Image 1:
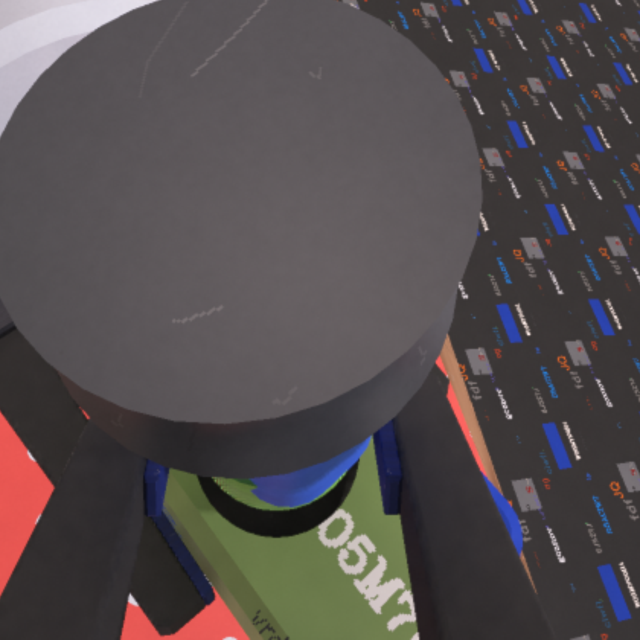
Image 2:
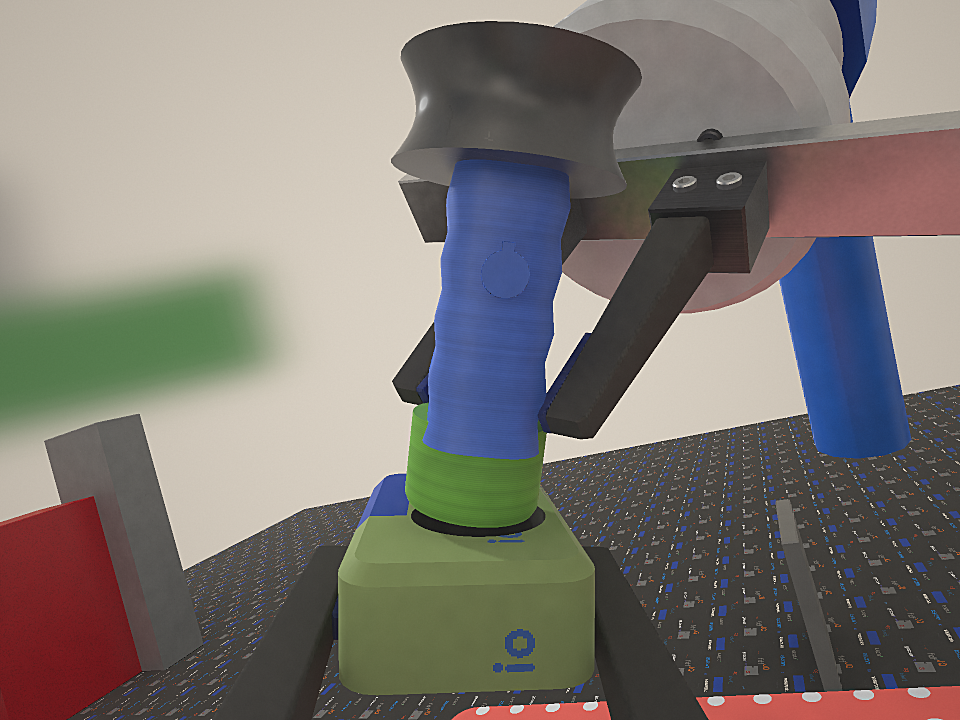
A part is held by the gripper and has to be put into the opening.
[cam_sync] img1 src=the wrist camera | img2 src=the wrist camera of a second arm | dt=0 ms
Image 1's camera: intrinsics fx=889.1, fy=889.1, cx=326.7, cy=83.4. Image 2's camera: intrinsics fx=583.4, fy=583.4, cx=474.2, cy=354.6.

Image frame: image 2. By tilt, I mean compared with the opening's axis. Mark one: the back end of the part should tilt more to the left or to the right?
left
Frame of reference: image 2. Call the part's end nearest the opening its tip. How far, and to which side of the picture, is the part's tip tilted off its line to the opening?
6° to the left
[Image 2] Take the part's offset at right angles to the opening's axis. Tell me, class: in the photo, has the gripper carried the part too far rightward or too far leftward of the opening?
It has carried it too far leftward.
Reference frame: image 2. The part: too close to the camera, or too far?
Too close
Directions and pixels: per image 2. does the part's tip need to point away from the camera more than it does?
no
